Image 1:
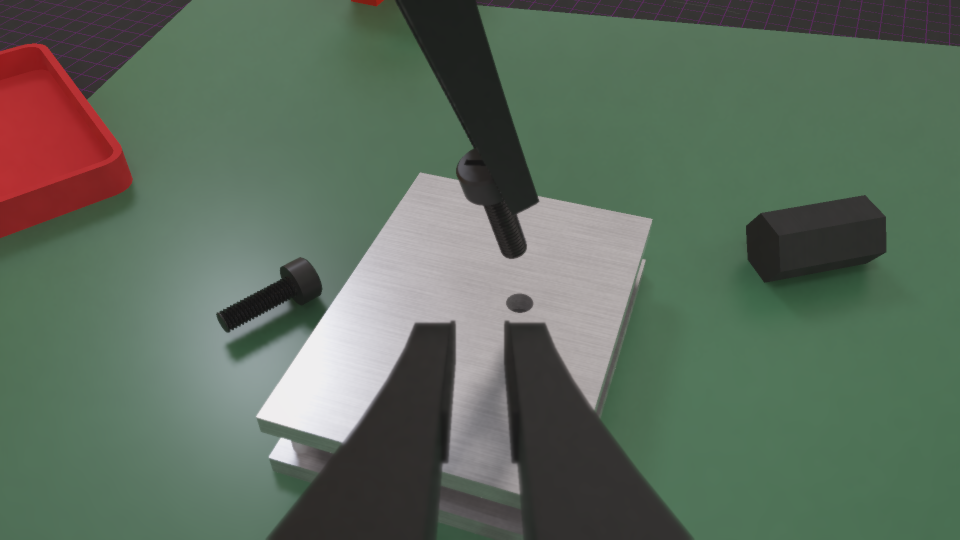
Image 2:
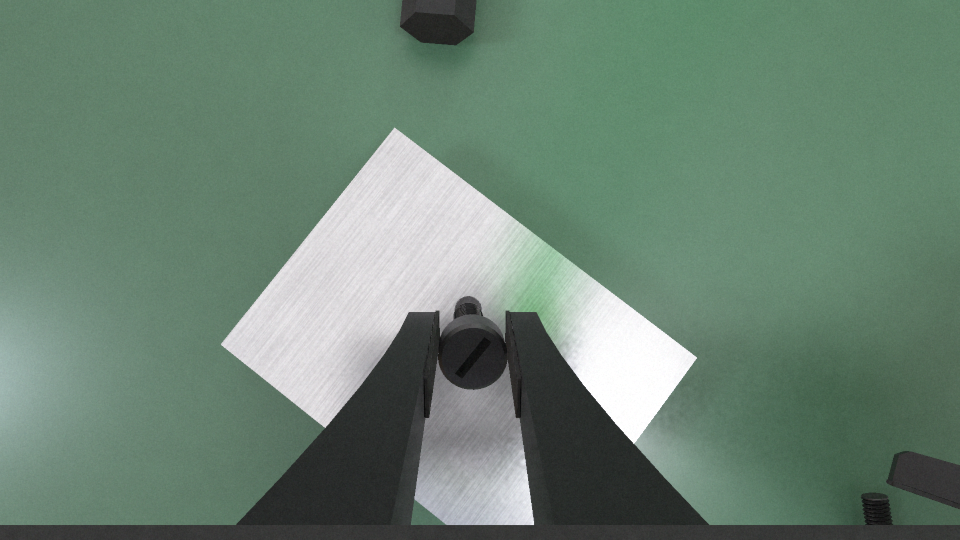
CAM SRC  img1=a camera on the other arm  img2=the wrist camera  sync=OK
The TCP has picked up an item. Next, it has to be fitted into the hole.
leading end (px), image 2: (468, 315)
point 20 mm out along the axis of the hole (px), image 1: (521, 236)
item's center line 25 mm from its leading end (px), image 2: (472, 356)
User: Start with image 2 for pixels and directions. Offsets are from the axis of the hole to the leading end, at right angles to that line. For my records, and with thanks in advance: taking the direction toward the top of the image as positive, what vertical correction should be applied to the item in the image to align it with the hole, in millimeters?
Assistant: +1.7 mm
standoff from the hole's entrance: 17.1 mm
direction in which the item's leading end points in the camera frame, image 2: [-0.04, -0.20, 0.98]
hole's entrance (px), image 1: (519, 303)
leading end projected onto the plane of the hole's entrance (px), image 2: (468, 317)
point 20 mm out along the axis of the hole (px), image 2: (467, 307)
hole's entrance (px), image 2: (468, 309)
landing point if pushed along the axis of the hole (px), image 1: (512, 305)
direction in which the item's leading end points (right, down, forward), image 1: [0.26, 0.62, 0.74]
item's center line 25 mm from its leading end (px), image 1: (484, 166)
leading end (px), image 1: (514, 249)
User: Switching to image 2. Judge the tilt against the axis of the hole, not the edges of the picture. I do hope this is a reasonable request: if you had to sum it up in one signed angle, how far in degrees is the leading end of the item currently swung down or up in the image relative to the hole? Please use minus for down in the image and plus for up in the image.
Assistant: +16°
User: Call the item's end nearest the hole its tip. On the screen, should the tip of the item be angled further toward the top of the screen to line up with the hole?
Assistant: No
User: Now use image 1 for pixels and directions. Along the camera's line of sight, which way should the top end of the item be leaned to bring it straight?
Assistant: Away from the camera
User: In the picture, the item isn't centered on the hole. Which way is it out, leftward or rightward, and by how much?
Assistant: Leftward, 1.5 mm
